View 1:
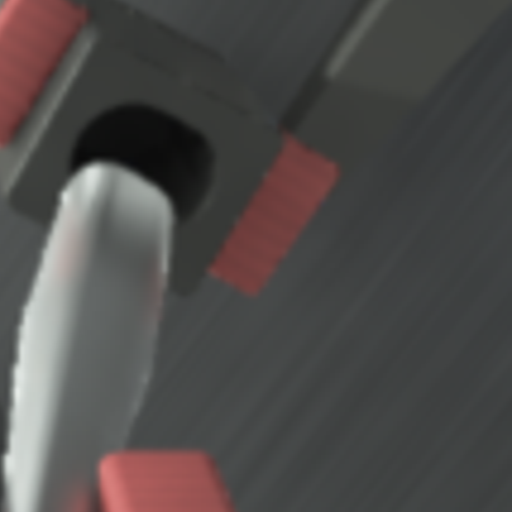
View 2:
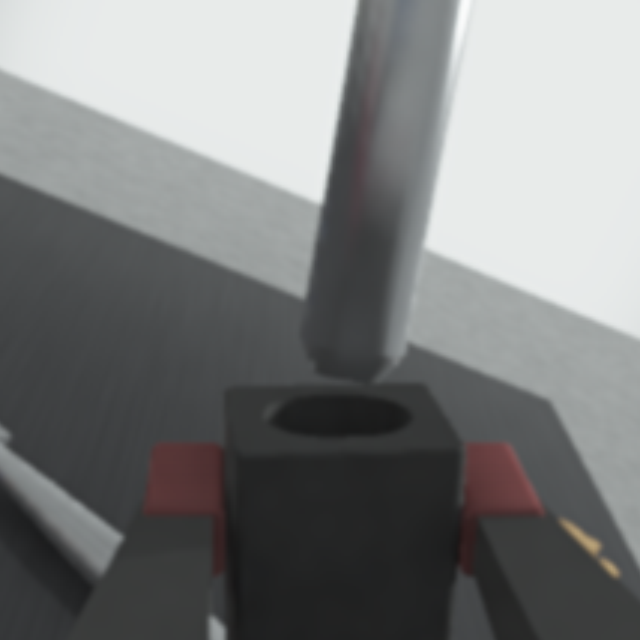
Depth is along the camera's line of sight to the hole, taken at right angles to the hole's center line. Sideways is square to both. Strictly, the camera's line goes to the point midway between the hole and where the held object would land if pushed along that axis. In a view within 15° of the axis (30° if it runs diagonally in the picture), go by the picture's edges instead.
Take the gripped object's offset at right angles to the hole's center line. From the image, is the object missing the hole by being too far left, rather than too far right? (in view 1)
Yes

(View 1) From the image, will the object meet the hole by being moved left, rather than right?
No

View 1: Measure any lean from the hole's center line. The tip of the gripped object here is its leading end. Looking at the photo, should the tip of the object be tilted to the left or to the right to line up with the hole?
To the left.

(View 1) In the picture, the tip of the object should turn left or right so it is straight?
left

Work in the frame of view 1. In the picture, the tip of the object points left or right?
right

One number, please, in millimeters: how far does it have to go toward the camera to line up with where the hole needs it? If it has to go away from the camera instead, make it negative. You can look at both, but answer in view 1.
+1.2 mm
